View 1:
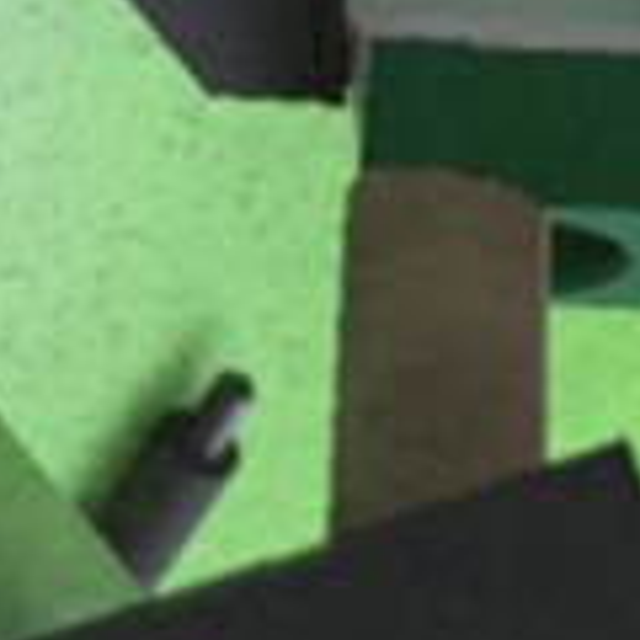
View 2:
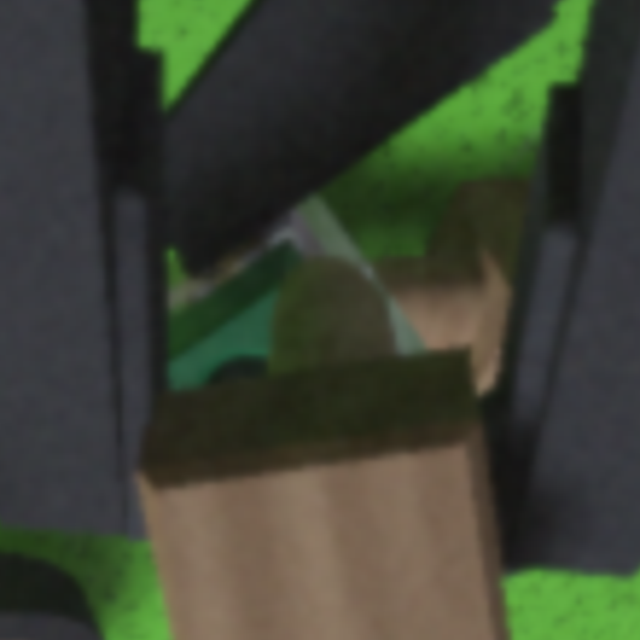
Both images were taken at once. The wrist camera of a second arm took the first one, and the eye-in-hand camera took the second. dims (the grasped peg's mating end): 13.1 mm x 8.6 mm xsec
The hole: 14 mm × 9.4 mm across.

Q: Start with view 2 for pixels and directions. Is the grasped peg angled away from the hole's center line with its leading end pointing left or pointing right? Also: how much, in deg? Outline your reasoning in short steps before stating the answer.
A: Leading end at (334, 342)
30 mm back along its center line: (334, 518)
If it were straight, that would be at (325, 500)
The difference has a component of 10.1 px right
At about 17.26 px/mm, that's 10.1 / 17.26 = 0.6 mm
Its back end leans asin(0.6 / 30) = 1° that way, so its leading end points left
Final answer: left, 1 deg
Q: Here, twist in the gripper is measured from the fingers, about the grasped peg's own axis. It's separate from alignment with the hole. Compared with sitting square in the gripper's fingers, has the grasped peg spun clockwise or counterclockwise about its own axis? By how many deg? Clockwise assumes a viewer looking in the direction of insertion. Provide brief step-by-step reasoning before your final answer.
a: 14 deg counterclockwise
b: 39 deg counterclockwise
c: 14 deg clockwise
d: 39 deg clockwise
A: Across its leading end, its midline runs from (281, 351) to (387, 334)
Square in the fingers, that would run from (280, 338) to (387, 346)
So it's rolled about 14° counterclockwise
Final answer: a
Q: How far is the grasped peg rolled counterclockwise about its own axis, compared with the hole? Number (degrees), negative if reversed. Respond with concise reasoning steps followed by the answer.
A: Across its leading end, its midline runs from (281, 351) to (387, 334)
Matched to the hole, that would run from (290, 372) to (378, 312)
So it's rolled about 26° clockwise
Final answer: -26
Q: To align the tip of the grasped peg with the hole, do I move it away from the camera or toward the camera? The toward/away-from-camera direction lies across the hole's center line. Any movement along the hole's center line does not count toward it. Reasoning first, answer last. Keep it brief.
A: View 2: leading end at (334, 342), hole at (278, 443)
View 1: leading end at (448, 201), hole at (510, 256)
Let g be the gap along the axis, d the offset away from view 2's camera, and s the offset to the right in view 2
s ≈ 3.3 mm
In view 2 it looks -7.3 mm out along the axis: 0.34 g + 0.94 d - 0.03 s = -7.3
In view 1 it looks -3.0 mm out along the axis: 0.9 g + 0.29 d - 0.34 s = -3.0
Solving: g = 0.4 mm, d = -7.8 mm
Final answer: away
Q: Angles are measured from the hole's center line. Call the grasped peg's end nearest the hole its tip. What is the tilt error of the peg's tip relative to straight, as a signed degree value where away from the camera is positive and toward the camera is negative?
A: -2°
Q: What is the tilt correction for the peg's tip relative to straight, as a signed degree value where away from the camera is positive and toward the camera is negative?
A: +2°
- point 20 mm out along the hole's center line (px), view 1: (491, 562)
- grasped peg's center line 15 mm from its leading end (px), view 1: (441, 437)
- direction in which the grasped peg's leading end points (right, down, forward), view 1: [0.02, -0.88, 0.48]
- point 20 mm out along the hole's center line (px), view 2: (267, 551)
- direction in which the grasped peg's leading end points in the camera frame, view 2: [0.02, -0.45, 0.89]
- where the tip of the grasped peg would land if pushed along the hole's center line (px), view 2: (334, 341)
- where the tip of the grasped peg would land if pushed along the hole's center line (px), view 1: (448, 195)
